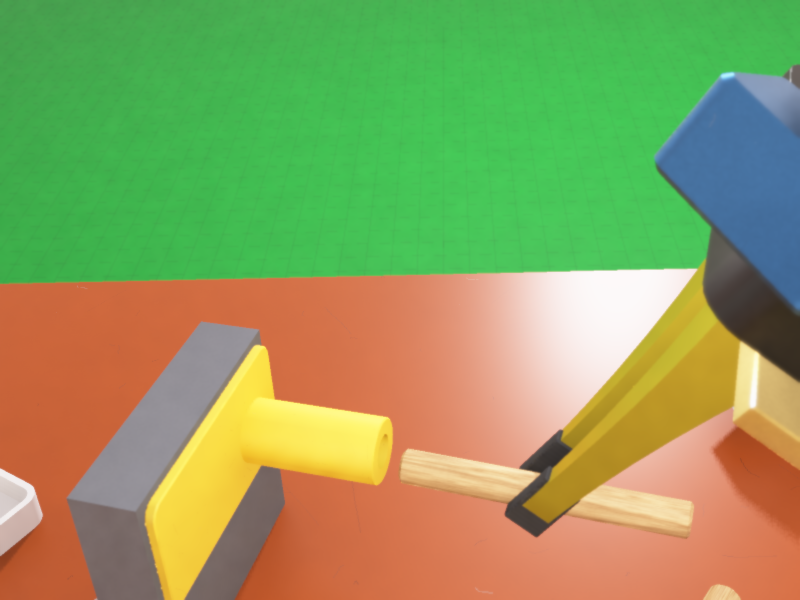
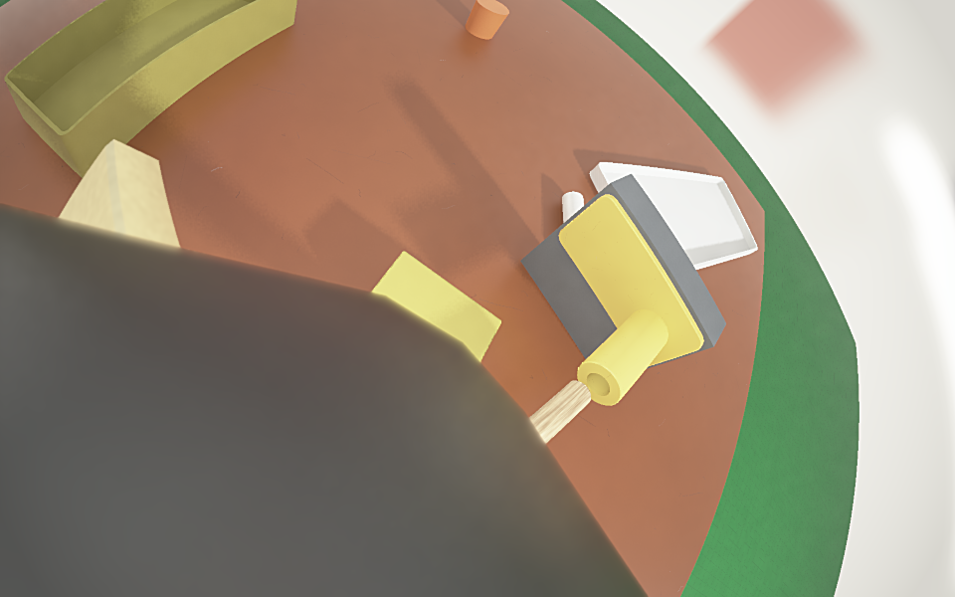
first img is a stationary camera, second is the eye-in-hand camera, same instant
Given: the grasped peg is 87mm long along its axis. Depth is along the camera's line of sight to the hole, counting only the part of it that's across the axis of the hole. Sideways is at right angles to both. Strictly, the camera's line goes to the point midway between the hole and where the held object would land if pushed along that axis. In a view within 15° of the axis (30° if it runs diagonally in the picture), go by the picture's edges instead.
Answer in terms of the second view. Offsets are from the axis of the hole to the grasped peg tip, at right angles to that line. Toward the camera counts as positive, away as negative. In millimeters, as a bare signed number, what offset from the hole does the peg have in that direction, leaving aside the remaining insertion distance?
-1.1

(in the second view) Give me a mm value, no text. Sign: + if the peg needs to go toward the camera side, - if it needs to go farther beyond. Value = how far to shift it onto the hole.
1.1

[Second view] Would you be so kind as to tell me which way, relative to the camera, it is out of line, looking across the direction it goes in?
Away from the camera

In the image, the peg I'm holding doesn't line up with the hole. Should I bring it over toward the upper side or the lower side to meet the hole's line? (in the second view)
lower

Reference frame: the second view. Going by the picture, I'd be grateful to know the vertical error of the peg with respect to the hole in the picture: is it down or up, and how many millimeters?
Up, 3.1 mm

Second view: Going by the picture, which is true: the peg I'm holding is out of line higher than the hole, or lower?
higher
